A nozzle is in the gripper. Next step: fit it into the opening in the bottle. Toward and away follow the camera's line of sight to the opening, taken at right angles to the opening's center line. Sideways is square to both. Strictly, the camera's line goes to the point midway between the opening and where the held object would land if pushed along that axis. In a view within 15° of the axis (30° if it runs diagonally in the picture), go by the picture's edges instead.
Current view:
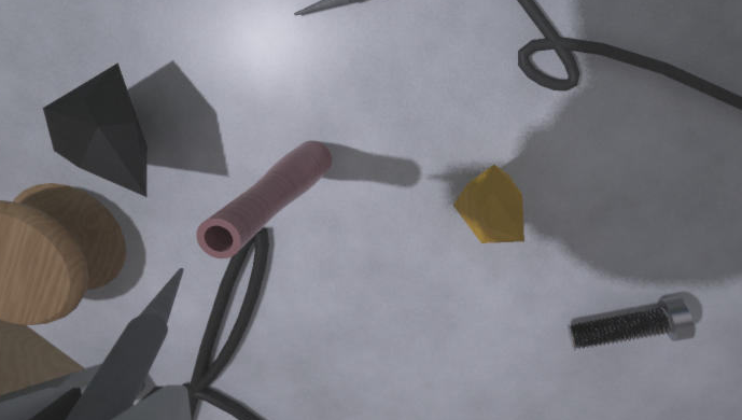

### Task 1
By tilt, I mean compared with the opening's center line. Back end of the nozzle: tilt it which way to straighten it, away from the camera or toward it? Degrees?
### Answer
Away from the camera, 17°
